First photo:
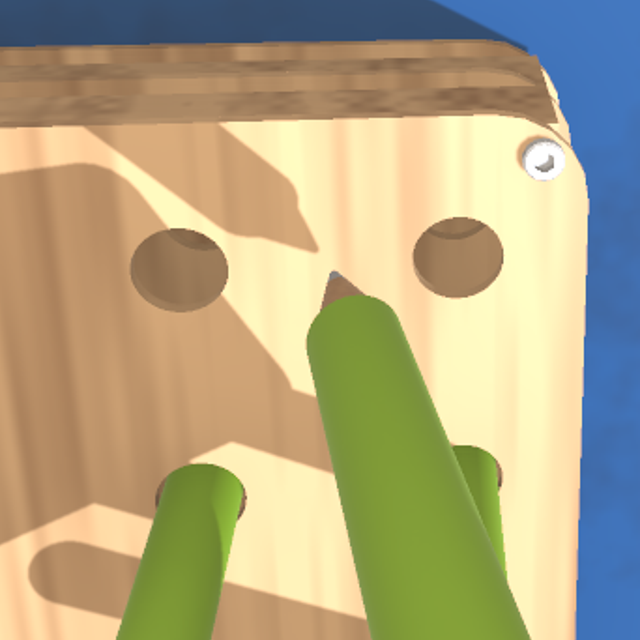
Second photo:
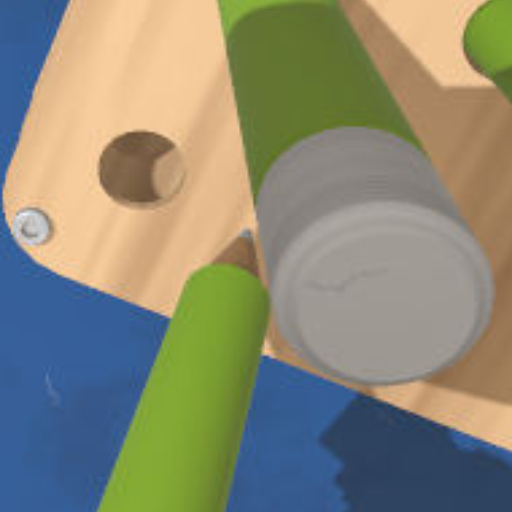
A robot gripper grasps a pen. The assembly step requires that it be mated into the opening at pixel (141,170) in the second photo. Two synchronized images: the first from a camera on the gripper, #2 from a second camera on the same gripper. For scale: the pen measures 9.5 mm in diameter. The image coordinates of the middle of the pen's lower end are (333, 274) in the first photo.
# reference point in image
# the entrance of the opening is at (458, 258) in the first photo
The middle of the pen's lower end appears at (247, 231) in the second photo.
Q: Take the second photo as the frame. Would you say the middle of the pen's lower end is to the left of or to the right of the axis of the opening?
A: Right
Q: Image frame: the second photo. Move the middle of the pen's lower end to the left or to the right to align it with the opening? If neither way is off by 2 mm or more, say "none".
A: Left
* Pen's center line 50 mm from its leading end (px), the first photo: (421, 549)
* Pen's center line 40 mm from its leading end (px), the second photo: (181, 447)
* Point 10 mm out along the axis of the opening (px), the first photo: (461, 301)
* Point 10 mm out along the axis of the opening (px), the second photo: (139, 207)
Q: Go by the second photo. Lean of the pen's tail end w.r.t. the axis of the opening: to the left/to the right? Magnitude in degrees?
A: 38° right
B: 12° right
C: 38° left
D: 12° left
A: D
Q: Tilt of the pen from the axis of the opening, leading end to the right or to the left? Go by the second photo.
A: Right
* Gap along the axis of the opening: 4 mm
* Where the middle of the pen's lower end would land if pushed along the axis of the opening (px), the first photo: (336, 258)
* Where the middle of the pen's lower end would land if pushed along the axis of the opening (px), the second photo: (245, 216)
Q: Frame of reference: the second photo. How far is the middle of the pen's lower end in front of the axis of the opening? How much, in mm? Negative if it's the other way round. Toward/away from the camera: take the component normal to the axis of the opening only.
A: -7
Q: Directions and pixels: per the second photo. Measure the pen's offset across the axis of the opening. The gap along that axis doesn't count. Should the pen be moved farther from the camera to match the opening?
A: No
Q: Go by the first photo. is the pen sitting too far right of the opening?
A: no
